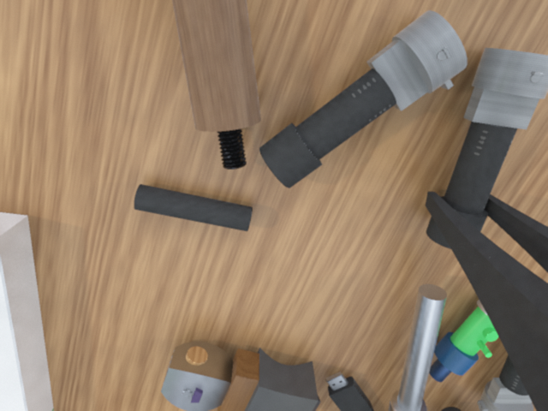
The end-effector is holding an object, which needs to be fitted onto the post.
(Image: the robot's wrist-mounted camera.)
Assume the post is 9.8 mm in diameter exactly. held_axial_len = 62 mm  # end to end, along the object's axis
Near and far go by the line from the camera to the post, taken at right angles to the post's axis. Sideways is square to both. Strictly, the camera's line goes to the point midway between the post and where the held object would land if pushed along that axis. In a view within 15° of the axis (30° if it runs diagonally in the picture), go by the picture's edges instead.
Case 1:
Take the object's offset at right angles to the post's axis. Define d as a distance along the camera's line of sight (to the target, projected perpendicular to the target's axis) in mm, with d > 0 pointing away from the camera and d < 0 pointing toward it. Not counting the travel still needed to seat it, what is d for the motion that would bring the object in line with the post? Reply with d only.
-5.8
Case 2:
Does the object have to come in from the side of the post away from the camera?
Yes
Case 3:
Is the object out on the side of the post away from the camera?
Yes
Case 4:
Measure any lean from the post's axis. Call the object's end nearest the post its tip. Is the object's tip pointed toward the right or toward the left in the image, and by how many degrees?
Toward the left, 7°
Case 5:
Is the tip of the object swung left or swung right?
It's swung left.
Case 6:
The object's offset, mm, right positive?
1.7 mm
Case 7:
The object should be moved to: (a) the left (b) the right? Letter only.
a
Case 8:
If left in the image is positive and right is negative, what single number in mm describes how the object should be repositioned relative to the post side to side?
+1.7 mm
